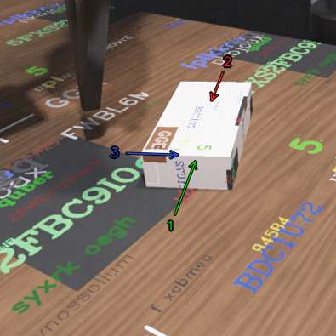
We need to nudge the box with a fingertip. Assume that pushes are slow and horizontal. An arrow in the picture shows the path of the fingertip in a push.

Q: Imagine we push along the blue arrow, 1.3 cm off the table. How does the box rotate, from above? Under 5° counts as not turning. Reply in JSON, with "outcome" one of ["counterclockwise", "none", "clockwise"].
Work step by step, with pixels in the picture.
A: The push goes from (126, 153) to (177, 154).
In the picture, it goes mostly right.
The center of mass is at (203, 129).
The push's line passes below the center of mass.
Pushing right, below the center of mass, turns it counterclockwise.
Answer: {"outcome": "counterclockwise"}
